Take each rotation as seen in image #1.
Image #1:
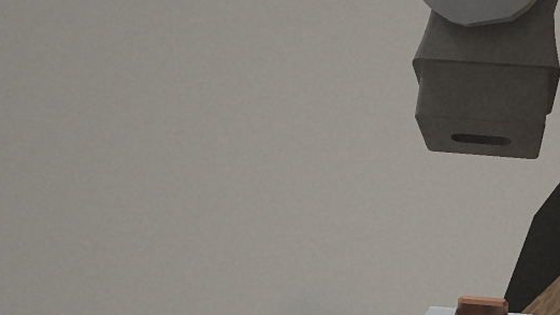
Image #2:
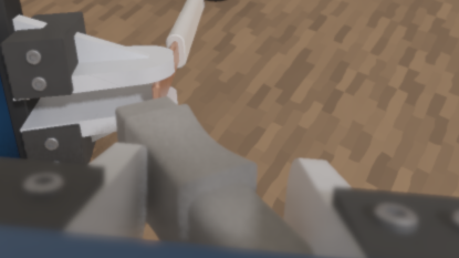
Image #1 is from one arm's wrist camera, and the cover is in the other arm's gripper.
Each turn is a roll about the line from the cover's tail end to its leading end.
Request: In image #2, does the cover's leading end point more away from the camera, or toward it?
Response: away

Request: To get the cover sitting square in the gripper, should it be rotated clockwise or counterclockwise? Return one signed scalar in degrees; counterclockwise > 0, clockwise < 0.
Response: 4
